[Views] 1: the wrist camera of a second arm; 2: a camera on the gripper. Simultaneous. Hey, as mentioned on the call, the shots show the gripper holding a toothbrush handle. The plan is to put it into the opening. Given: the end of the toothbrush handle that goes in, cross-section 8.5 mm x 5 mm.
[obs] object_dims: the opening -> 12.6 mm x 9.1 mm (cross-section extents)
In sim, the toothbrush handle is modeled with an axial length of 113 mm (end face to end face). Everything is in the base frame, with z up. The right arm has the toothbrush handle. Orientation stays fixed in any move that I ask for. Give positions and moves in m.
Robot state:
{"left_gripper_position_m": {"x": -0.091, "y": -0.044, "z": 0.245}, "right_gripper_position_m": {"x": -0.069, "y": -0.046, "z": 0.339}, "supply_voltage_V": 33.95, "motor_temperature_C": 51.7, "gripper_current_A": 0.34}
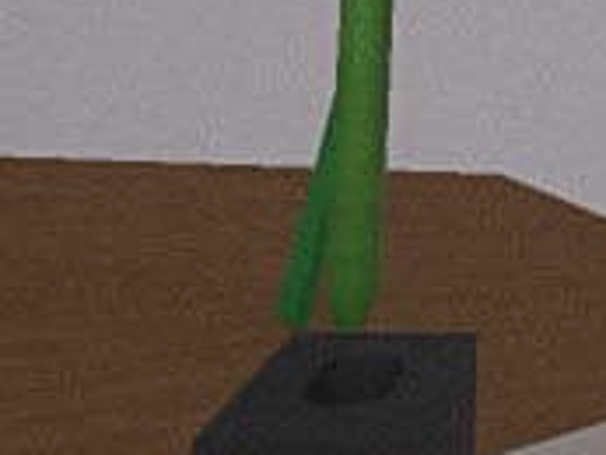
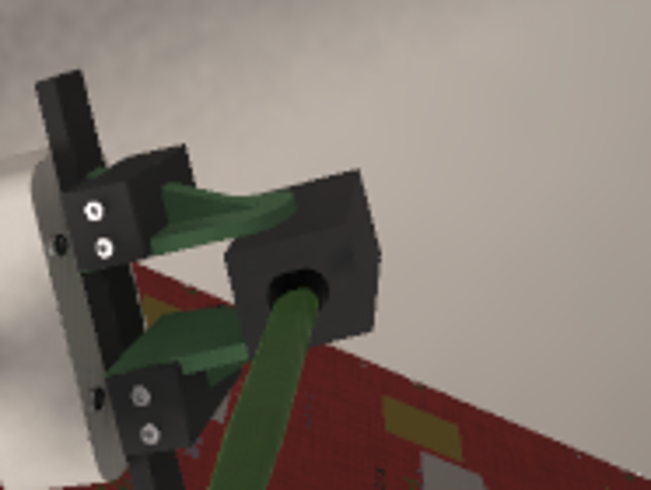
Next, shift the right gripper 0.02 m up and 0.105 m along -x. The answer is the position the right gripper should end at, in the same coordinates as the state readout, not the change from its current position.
{"x": -0.174, "y": -0.046, "z": 0.359}
